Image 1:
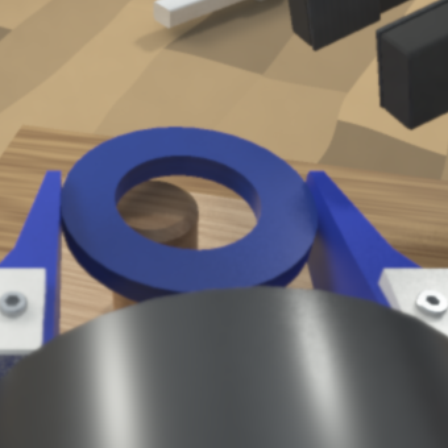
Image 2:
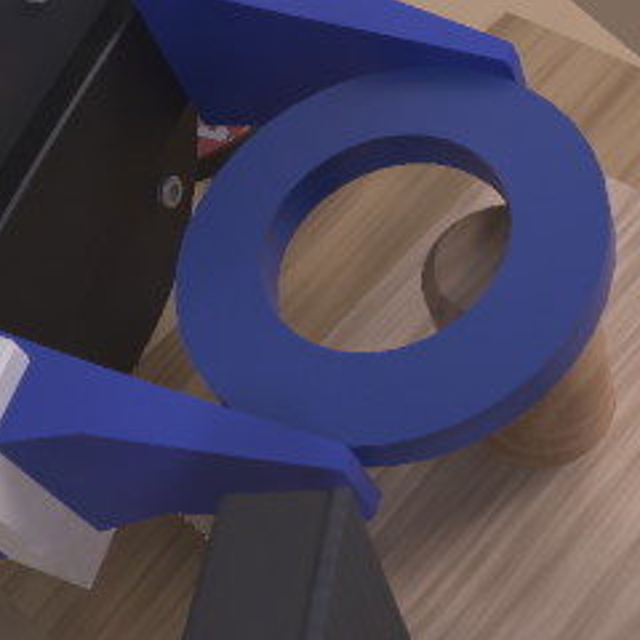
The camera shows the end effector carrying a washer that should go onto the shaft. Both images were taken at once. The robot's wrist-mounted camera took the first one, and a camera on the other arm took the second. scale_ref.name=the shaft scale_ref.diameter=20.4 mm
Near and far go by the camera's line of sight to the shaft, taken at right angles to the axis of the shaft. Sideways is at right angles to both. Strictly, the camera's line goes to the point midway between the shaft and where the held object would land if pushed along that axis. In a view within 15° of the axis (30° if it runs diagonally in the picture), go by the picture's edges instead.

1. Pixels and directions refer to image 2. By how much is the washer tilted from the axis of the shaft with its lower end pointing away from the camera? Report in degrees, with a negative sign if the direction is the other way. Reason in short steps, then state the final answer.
Lower end at (396, 264)
10 mm back along its center line: (372, 213)
If it were straight, that would be at (375, 207)
The difference has a component of 4.7 px nearer to the camera
At about 6.76 px/mm, that's 4.7 / 6.76 = 0.7 mm
Its rear end leans asin(0.7 / 10) = 4° that way, so its lower end points further from the camera
Final answer: 4
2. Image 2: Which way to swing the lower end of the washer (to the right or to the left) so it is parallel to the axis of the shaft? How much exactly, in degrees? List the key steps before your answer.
Lower end at (396, 264)
10 mm back along its center line: (372, 213)
If it were straight, that would be at (375, 207)
The difference has a component of 4.7 px to the left
At about 9.3 px/mm, that's 4.7 / 9.3 = 0.5 mm
Its rear end leans asin(0.5 / 10) = 3° that way, so its lower end points to the right
Final answer: Left, 3°
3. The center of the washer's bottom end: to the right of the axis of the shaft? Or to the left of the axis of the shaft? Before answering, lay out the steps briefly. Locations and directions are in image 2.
Lower end at (396, 264), shaft at (502, 258)
Gap along the axis ≈ 3.8 mm
Pushed straight on, it lands at (404, 285)
Its miss has a component of 102.3 px to the left
Scale that way ≈ 8.61 px/mm
Offset = 102.3 / 8.61 = 11.9 mm
Final answer: Left
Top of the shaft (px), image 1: (151, 203)
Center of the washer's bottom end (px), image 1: (185, 220)
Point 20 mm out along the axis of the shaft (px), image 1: (148, 127)
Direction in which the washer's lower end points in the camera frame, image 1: [0.00, 0.76, 0.64]
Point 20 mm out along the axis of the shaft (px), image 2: (471, 138)
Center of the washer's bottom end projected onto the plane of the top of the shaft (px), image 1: (185, 233)
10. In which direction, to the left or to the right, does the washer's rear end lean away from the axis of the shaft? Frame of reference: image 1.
Right
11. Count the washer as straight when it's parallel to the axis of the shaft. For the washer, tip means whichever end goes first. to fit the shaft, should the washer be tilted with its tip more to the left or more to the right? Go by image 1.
right
